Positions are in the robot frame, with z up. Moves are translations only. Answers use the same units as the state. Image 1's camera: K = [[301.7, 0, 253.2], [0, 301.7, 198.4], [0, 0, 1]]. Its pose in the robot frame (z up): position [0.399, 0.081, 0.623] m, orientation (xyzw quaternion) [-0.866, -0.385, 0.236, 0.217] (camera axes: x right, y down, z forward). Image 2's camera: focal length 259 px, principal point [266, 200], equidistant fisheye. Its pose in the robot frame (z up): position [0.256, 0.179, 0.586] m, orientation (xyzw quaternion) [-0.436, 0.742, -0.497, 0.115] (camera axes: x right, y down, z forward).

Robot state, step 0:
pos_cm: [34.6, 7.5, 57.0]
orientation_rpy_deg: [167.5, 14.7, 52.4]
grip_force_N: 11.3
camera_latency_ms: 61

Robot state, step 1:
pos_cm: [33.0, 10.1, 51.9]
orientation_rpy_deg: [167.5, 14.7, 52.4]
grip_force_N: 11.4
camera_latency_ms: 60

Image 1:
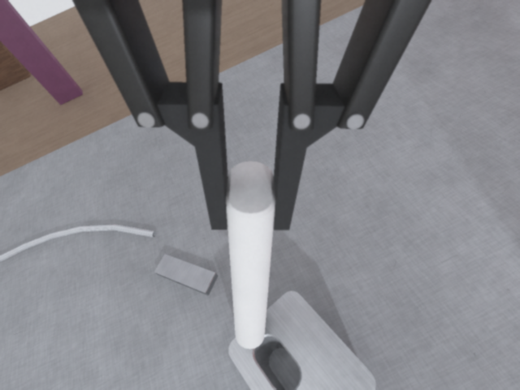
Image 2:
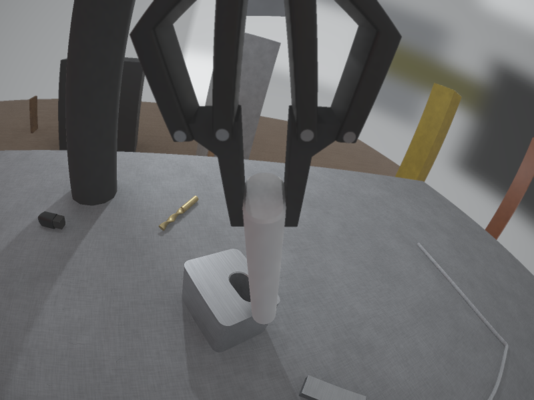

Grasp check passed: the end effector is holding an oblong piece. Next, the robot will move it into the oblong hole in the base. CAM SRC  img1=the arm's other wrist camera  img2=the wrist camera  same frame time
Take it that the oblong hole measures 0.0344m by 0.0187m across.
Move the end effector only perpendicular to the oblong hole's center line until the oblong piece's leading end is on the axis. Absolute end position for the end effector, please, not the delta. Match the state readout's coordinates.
[35.7, 9.9, 51.9]

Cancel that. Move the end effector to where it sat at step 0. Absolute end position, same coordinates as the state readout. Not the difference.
[34.6, 7.5, 57.0]

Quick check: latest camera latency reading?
60 ms

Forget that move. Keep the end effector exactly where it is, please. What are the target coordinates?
[33.0, 10.1, 51.9]
